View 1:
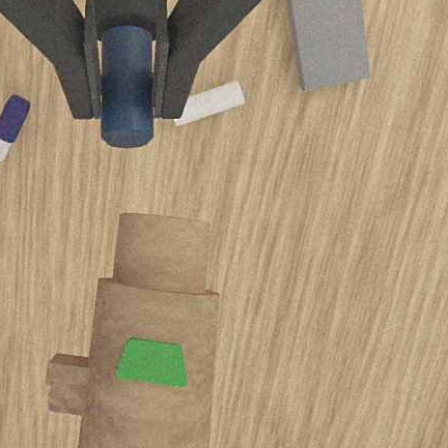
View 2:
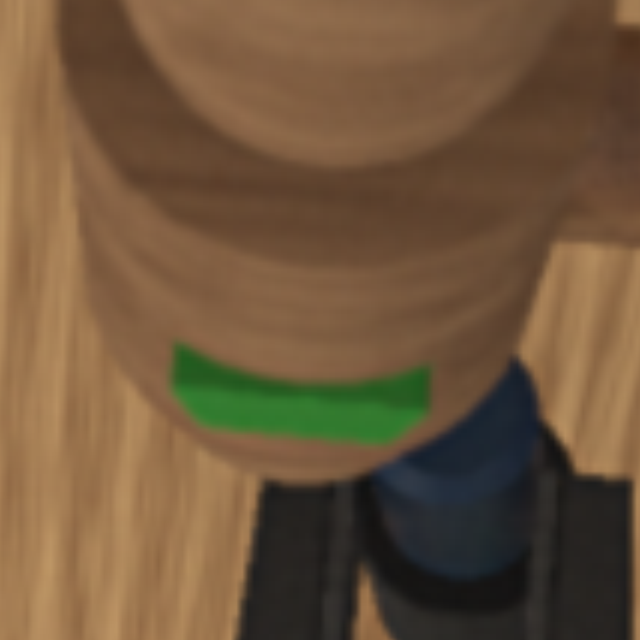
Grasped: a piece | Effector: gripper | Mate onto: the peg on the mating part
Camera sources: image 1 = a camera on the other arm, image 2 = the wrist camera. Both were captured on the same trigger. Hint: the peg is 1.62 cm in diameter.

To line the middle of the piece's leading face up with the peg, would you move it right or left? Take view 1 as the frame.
left
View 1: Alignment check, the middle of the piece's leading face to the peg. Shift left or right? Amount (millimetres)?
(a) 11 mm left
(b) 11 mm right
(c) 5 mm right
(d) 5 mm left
a
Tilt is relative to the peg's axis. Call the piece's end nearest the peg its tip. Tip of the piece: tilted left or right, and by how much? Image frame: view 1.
Right by 7°
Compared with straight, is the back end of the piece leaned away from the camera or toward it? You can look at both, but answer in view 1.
Away from the camera
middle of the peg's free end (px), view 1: (127, 143)
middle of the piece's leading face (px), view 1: (164, 218)
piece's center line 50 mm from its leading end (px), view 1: (146, 405)
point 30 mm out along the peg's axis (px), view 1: (127, 244)
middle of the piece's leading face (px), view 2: (303, 326)
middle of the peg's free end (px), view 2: (447, 408)
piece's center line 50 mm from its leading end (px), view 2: (328, 83)
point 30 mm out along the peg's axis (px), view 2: (430, 312)
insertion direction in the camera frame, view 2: [0.09, 0.39, 0.92]
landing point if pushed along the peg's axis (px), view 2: (326, 396)
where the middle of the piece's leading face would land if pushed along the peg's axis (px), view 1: (162, 143)
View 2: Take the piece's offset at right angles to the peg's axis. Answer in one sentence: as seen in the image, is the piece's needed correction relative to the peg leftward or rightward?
Its needed correction is rightward.
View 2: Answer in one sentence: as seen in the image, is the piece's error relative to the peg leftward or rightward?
Its error is leftward.
